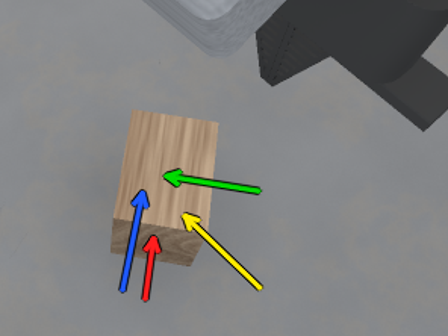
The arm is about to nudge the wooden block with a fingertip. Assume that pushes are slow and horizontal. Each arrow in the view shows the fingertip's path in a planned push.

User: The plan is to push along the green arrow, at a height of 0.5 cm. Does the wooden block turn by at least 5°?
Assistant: Yes
